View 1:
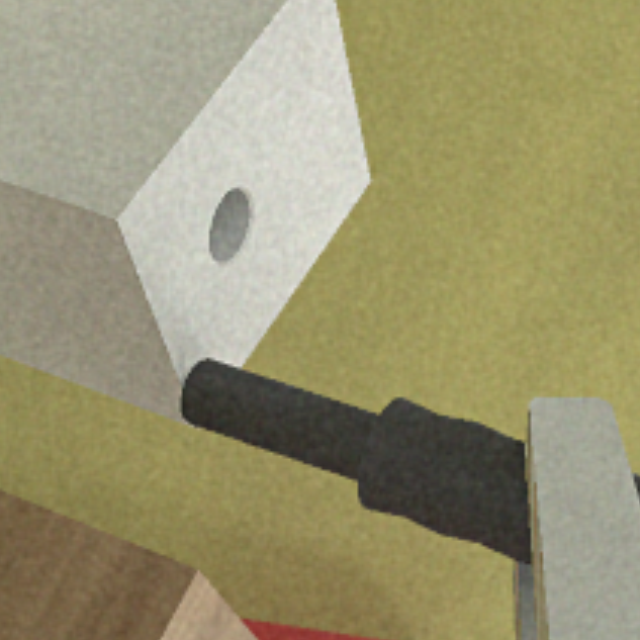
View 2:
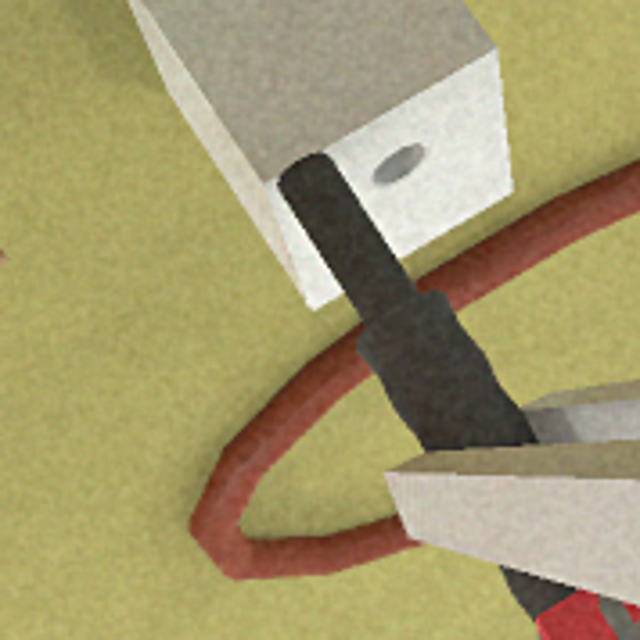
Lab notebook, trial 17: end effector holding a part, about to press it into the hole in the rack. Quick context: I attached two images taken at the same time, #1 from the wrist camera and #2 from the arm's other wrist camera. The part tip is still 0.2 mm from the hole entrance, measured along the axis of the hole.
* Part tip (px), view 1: [198, 390]
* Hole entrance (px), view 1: [232, 227]
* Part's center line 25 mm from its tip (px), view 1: [502, 493]
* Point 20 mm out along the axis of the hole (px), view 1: [476, 308]
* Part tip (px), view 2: [303, 171]
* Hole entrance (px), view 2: [400, 166]
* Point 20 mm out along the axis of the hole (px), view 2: [523, 344]
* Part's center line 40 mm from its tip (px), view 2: [563, 572]
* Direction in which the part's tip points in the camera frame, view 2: [-0.53, -0.81, 0.25]
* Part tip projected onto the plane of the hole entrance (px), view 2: [301, 169]
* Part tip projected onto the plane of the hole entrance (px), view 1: [195, 389]
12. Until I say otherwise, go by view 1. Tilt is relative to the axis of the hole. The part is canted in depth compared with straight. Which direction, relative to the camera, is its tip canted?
Toward the camera
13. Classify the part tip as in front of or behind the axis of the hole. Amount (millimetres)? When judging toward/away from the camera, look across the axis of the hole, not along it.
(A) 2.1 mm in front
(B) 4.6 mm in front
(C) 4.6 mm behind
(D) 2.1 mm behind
D
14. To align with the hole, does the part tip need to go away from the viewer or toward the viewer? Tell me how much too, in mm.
Toward, 2.1 mm
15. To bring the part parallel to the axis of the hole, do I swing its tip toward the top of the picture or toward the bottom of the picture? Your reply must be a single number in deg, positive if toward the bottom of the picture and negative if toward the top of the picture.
-1
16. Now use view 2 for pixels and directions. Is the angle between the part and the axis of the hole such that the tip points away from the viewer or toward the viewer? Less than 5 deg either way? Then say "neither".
neither
